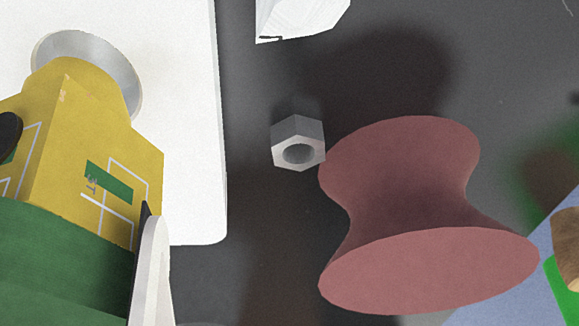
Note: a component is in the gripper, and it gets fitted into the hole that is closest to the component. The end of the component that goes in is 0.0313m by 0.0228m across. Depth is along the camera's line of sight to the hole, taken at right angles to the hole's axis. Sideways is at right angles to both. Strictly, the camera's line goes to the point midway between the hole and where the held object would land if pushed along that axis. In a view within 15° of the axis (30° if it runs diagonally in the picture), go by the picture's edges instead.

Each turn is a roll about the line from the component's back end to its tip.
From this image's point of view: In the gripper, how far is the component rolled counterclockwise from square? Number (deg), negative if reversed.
27

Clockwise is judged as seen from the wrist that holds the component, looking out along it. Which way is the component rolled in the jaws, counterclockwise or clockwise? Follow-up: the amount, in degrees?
counterclockwise, 27 deg
